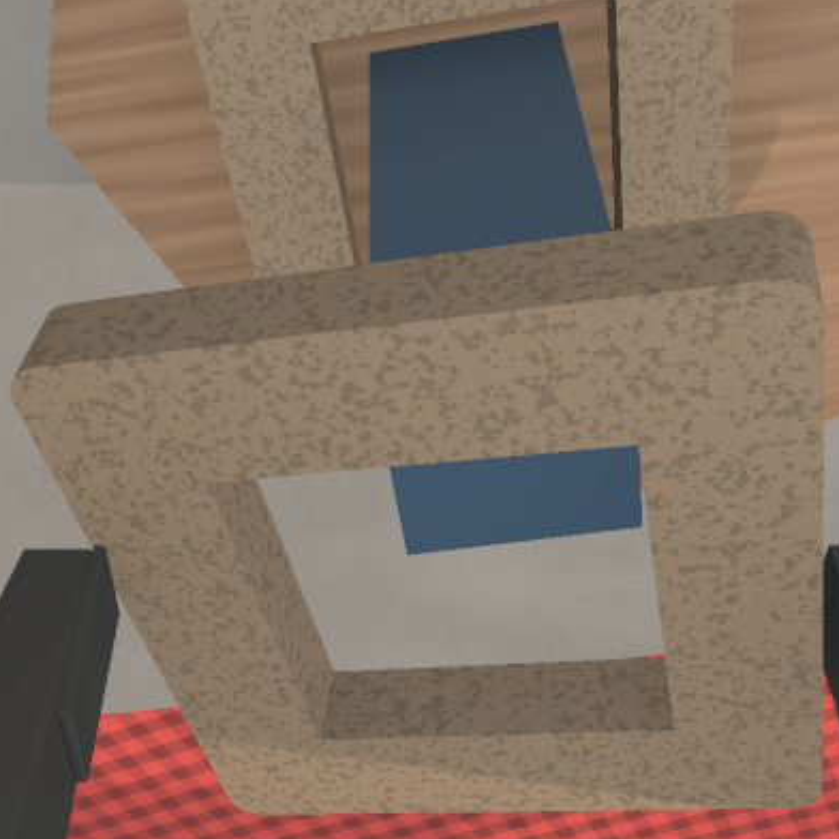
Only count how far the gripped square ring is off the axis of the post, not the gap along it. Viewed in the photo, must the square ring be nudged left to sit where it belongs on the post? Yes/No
No

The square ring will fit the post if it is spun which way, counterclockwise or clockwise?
clockwise

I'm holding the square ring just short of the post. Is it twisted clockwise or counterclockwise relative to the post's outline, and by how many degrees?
Counterclockwise, 4 degrees.

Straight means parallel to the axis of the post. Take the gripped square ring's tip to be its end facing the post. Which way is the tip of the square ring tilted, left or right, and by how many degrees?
Right, 9 degrees

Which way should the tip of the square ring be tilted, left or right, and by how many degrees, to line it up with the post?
Left, 9 degrees

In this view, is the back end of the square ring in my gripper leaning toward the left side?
Yes

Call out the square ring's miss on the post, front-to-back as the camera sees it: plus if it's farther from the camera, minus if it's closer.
+5.6 mm

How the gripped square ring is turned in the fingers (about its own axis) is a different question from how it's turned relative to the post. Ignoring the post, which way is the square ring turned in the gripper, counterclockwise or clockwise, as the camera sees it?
It's turned counterclockwise in the gripper.
